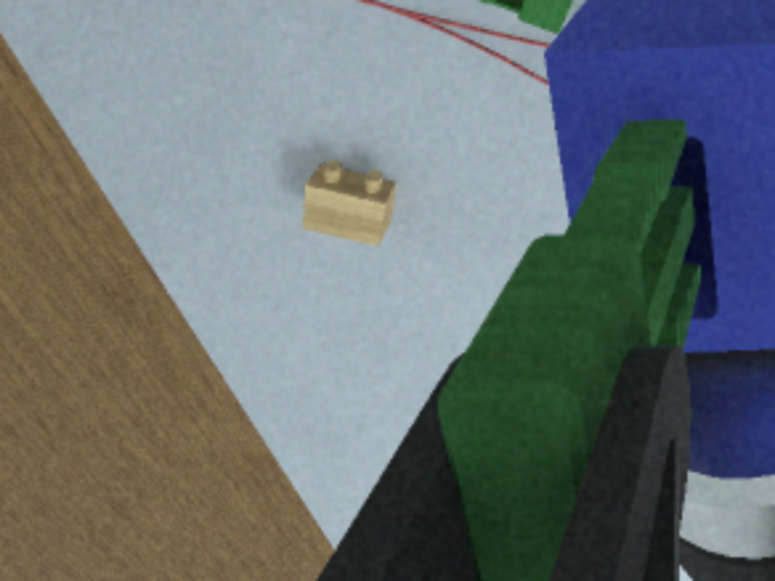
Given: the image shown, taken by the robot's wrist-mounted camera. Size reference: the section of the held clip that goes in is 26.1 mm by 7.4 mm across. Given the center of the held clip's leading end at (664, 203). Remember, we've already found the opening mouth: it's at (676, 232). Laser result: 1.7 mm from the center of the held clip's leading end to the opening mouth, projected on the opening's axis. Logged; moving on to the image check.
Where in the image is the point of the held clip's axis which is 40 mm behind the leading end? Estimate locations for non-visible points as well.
(557, 477)

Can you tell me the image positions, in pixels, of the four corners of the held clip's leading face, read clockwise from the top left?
(625, 120), (685, 119), (701, 280), (645, 281)

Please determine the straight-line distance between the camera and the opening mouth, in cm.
11.8 cm

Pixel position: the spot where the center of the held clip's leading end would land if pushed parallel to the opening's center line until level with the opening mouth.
(666, 195)

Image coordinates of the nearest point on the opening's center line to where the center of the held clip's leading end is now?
(674, 239)

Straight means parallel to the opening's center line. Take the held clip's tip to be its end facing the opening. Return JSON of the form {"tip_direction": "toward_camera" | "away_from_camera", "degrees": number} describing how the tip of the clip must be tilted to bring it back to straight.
{"tip_direction": "away_from_camera", "degrees": 2}

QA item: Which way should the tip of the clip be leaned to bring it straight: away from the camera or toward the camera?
The tip should be leaned 2° away from the camera.

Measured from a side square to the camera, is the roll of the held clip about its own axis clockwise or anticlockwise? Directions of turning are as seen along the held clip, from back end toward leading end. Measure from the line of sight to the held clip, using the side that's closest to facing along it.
Anticlockwise

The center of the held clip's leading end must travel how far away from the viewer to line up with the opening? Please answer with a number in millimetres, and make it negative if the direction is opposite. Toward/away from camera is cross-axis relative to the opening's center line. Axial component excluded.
5

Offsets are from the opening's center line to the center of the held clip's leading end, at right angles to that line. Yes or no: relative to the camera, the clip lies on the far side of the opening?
No

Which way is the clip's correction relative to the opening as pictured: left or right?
Right

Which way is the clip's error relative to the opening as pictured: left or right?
Left
